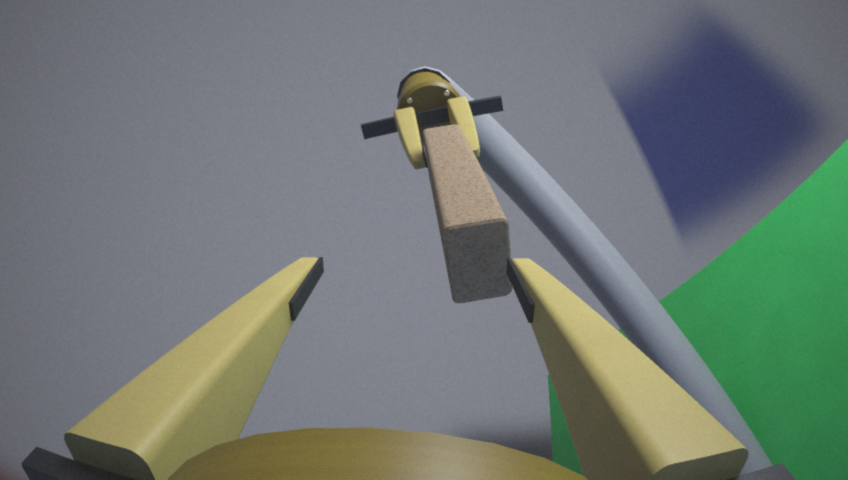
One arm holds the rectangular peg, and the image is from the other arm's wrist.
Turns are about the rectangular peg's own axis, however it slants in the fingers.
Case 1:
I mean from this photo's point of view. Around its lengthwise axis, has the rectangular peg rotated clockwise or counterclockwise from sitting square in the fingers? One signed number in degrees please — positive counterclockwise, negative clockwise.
-3

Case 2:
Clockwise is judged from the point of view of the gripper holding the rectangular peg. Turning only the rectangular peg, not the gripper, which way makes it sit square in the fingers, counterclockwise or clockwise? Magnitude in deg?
clockwise, 3 degrees

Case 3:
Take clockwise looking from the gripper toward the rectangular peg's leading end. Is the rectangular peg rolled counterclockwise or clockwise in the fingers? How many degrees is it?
counterclockwise, 3 degrees
